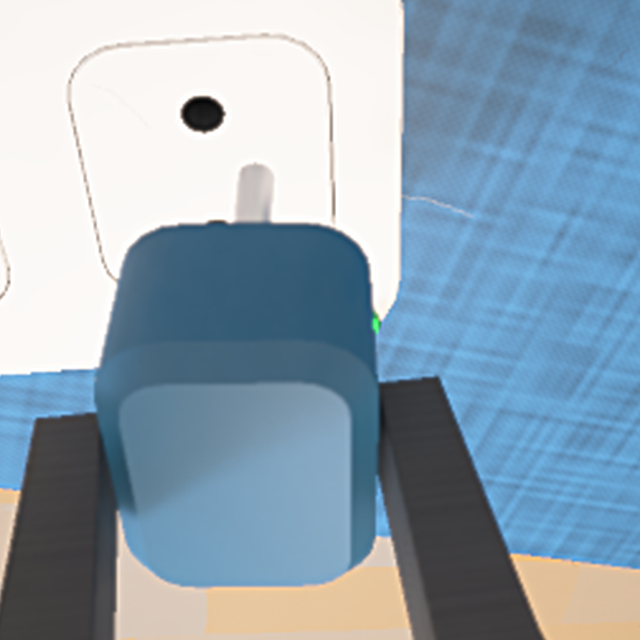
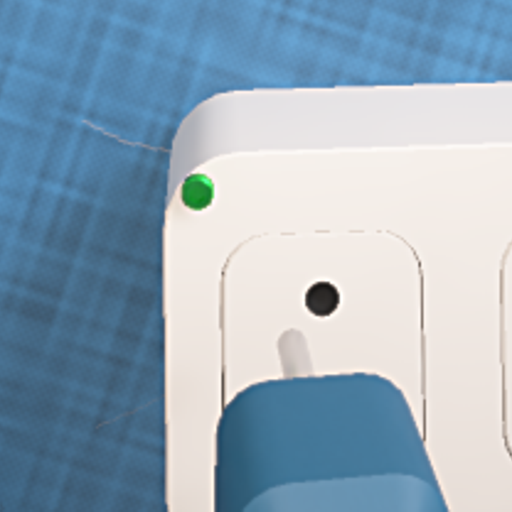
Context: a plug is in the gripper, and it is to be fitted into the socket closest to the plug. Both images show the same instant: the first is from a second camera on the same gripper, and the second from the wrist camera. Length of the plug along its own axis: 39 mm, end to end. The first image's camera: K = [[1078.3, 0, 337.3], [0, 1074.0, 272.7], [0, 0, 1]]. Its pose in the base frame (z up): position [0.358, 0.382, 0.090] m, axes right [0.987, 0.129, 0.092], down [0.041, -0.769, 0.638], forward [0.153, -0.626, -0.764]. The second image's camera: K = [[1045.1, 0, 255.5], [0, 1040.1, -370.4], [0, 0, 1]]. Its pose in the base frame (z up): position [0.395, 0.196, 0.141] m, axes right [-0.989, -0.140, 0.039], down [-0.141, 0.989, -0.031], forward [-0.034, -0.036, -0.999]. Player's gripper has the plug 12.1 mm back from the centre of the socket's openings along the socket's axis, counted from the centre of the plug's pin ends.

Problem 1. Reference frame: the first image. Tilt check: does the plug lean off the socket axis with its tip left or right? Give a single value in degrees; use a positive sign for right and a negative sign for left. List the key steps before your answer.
Tip at x=260, y=239
30 mm back along its center line: x=247, y=424
If it were straight, that would be at x=271, y=423
The difference has a component of 24.4 px left
At about 10.01 px/mm, that's 24.4 / 10.01 = 2.4 mm
Its back end leans asin(2.4 / 30) = 5° that way, so its tip points right
Final answer: 5
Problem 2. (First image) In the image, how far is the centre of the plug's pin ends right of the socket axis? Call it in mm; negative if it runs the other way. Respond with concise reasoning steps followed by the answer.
Tip at x=260, y=239, socket at x=210, y=177
Gap along the axis ≈ 12.1 mm
Pushed straight in, it lands at x=257, y=182
Its miss has a component of 46.5 px right
Scale that way ≈ 7.75 px/mm
Offset = 46.5 / 7.75 = 6.0 mm
Final answer: 6.0
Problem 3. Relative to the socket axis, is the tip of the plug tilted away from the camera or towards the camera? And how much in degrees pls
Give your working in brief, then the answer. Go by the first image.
Tip at x=260, y=239
30 mm back along its center line: x=247, y=424
If it were straight, that would be at x=271, y=423
The difference has a component of 0.8 px away from the camera
At about 6.76 px/mm, that's 0.8 / 6.76 = 0.1 mm
Its back end leans asin(0.1 / 30) = 0° that way
Final answer: 0 deg
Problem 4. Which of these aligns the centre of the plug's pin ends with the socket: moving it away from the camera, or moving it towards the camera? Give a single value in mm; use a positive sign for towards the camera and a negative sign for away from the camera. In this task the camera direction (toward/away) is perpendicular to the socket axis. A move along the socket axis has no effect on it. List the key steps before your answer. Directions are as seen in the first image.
The first image: tip at x=260, y=239, socket at x=210, y=177
The second image: tip at x=291, y=408, socket at x=323, y=360
Let g be the gap along the axis, d the offset away from the first image's camera, and s the offset to the right in the first image
s ≈ 6.0 mm
In the first image it looks 7.5 mm out along the axis: 0.57 g + 0.82 d - 0.03 s = 7.5
In the second image it looks 4.9 mm out along the axis: 0.55 g - 0.82 d - 0.16 s = 4.9
Solving: g = 12.1 mm, d = 1.0 mm
Final answer: 1.0
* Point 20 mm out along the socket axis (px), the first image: x=210, y=276
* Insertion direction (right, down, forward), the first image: [-0.09, -0.64, 0.76]
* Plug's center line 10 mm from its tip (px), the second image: x=302, y=460
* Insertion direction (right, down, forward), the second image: [-0.04, 0.03, 1.00]
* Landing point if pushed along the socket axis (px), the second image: x=285, y=353
